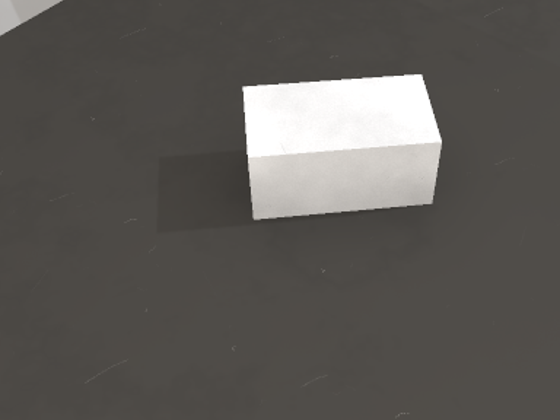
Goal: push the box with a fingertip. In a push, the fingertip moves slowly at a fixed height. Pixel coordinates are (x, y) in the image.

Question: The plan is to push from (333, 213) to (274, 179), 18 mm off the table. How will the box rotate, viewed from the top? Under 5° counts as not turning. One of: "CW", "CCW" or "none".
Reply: CW
